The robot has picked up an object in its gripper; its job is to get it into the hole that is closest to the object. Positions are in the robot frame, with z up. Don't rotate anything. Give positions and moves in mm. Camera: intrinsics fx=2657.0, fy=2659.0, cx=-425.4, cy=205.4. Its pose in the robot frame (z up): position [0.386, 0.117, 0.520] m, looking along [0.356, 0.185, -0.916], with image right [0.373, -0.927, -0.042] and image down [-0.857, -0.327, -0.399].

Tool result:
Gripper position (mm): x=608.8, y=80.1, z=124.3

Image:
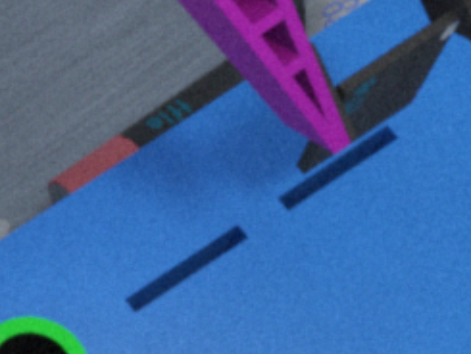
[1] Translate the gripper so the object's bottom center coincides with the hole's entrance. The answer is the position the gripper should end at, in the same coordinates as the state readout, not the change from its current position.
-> x=608.7, y=79.9, z=110.8
